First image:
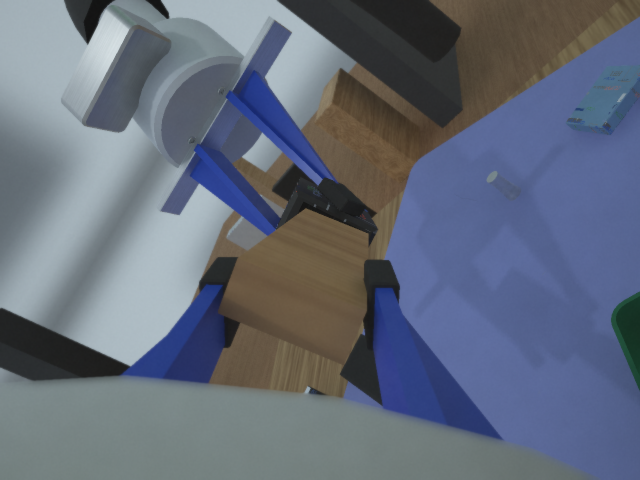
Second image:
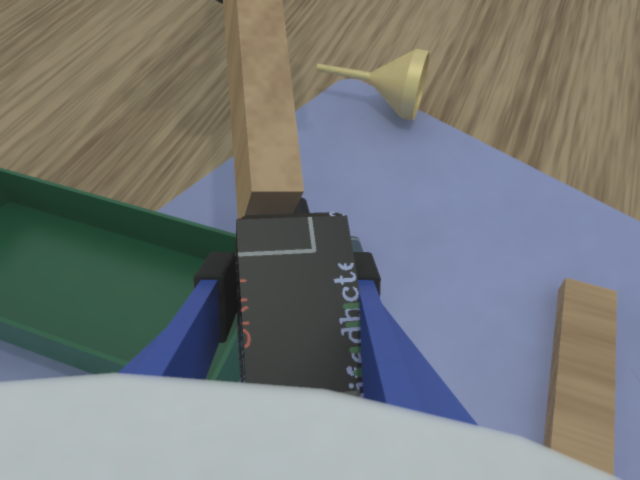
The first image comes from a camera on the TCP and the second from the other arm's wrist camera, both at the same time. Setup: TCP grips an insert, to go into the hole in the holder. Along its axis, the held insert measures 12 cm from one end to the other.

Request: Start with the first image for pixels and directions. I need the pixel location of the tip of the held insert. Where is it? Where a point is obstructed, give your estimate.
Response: [331, 234]
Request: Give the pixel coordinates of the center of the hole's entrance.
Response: [327, 232]
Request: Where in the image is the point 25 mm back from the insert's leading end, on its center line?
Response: [326, 243]
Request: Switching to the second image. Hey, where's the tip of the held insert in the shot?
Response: [268, 214]
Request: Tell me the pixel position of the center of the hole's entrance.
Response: [279, 250]
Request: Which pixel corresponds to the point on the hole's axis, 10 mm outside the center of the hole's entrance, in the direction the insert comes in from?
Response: [276, 216]
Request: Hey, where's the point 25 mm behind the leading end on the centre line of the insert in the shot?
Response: [261, 134]
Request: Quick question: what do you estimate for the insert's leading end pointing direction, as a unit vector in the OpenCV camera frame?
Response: [0.11, 0.94, -0.32]
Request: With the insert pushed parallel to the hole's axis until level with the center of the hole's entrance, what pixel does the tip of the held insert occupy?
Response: [272, 251]
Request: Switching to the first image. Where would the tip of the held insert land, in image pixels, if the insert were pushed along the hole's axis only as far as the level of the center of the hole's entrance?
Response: [330, 230]
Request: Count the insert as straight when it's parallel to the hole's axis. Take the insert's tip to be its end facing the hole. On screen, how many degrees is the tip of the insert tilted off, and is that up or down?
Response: 3°, down
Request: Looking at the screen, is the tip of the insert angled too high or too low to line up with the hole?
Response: Too low
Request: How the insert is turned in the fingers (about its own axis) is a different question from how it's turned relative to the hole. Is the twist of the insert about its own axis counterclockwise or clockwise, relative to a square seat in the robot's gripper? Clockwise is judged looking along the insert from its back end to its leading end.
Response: Clockwise
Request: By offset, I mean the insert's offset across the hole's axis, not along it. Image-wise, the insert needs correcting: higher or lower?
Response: Lower
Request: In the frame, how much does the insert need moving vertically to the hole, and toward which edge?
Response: 1.3 mm, toward the bottom edge
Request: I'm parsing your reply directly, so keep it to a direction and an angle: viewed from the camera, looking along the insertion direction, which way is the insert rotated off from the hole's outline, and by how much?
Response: counterclockwise 5°
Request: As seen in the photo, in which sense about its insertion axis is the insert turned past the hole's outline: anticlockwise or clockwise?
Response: anticlockwise
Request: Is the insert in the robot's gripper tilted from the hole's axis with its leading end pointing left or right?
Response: Right
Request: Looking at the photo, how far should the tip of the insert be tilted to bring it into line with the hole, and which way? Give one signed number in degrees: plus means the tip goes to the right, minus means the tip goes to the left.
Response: -6°
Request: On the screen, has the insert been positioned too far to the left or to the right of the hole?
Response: It has been positioned too far to the right.
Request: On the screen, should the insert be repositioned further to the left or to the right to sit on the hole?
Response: It should be repositioned further to the left.
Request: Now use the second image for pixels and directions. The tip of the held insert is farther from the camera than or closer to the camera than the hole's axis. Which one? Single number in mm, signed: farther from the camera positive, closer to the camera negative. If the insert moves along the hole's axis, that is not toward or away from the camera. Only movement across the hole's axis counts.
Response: 0.6
